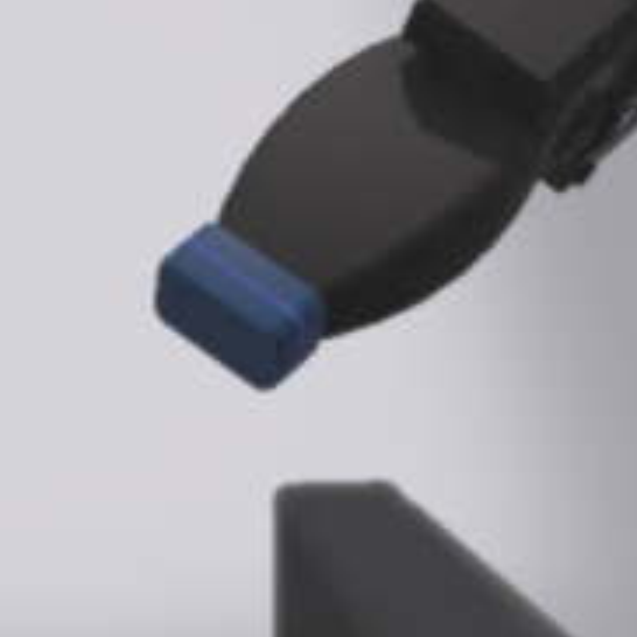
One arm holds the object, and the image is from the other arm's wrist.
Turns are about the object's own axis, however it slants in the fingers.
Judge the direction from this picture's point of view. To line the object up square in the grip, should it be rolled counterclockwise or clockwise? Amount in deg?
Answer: 8.5 degrees clockwise
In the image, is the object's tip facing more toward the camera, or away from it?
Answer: Toward
